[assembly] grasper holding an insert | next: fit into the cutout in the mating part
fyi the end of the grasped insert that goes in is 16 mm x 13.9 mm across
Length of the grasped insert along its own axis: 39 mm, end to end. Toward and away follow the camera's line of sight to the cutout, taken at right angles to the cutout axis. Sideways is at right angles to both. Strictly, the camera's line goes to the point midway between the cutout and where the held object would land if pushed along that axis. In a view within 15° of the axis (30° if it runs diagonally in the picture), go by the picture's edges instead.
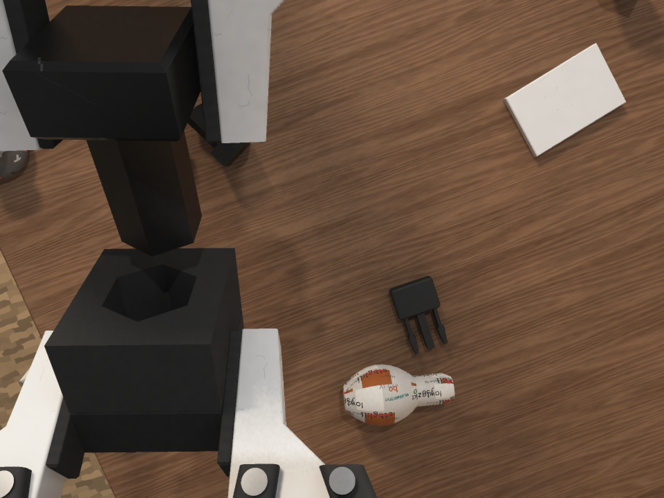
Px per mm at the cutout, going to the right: 5.4
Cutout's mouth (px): (151, 290)
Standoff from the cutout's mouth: 9.8 mm
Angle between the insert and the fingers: 16°
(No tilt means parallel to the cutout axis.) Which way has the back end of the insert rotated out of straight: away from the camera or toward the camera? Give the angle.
Toward the camera, 10°
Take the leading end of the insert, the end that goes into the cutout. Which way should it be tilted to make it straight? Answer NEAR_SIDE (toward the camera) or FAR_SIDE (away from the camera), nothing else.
NEAR_SIDE
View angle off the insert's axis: 51°
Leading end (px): (162, 228)
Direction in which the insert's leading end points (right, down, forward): [0.00, 0.73, 0.69]
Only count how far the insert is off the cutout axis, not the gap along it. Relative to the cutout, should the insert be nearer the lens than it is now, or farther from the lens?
Nearer
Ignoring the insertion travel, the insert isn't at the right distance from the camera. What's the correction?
Bring it closer to the camera.
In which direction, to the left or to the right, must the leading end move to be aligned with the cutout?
Left
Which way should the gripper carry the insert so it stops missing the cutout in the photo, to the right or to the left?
It should carry it to the left.
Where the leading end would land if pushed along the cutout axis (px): (170, 269)
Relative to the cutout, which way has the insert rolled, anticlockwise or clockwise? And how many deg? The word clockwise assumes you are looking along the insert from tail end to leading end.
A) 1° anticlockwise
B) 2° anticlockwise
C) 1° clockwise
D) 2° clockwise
D
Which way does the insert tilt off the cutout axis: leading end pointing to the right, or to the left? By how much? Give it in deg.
4° right
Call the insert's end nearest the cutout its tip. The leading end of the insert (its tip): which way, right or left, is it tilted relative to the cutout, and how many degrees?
Right, 4°
